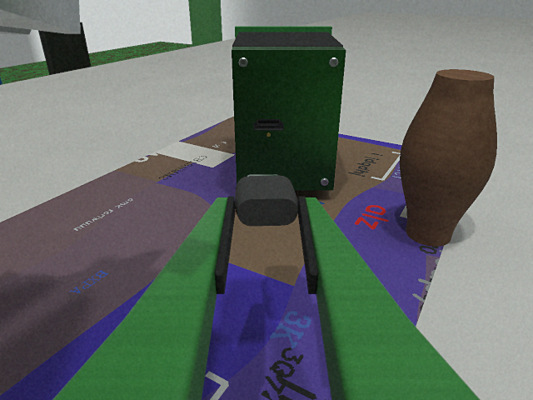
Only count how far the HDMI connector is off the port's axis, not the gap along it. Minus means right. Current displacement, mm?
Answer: 2.4 mm

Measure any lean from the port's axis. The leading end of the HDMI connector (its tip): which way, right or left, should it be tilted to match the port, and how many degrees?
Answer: Right, 2.8°

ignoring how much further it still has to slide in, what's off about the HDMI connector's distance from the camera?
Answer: it's too close

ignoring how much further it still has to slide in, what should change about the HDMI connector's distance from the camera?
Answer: make it farther

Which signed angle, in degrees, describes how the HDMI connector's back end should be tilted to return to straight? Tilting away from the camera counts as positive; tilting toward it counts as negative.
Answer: +9.7°

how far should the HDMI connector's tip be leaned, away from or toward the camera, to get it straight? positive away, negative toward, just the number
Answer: -9.7°
